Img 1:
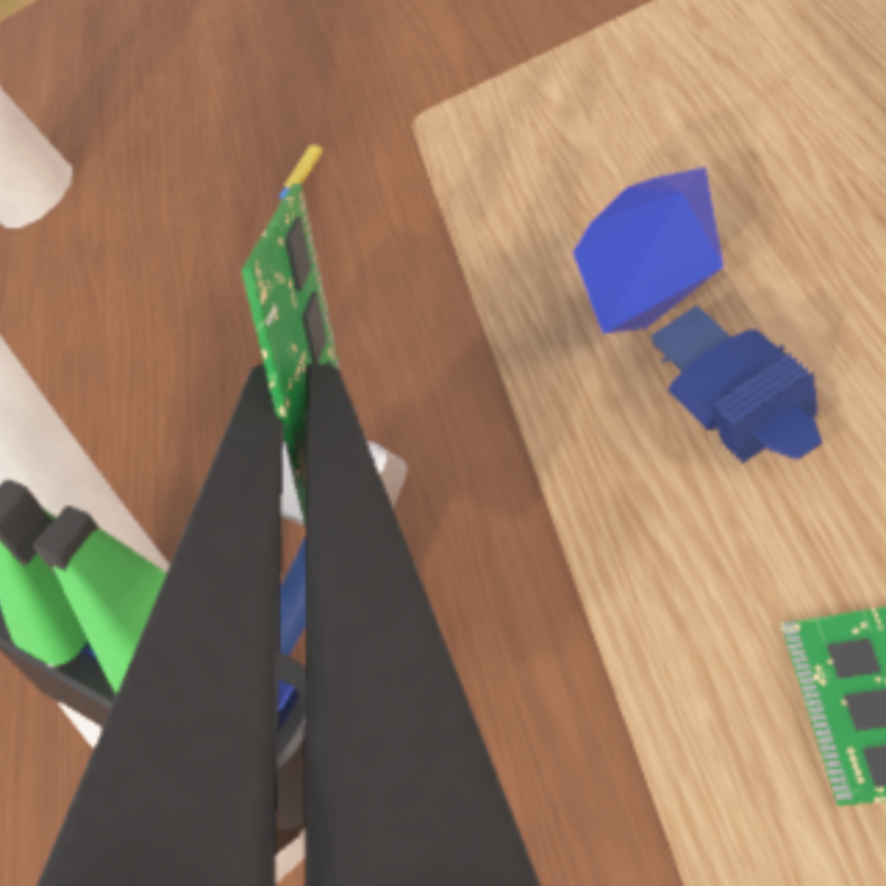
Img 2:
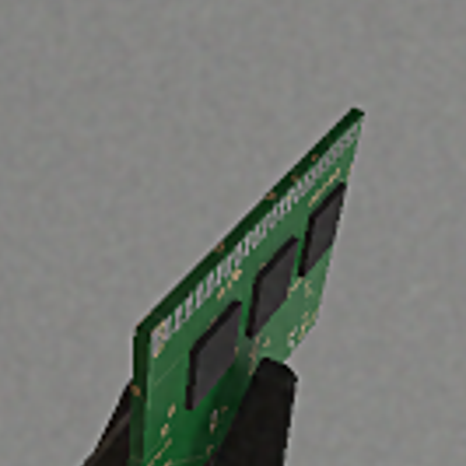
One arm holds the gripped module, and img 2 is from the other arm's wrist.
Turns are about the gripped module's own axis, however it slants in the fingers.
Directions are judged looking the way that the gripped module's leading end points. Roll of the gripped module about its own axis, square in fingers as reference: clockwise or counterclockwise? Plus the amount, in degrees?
Counterclockwise, 12°
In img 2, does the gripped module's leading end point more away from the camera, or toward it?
Toward
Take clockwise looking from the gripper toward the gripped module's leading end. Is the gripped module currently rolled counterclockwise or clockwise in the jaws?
Counterclockwise
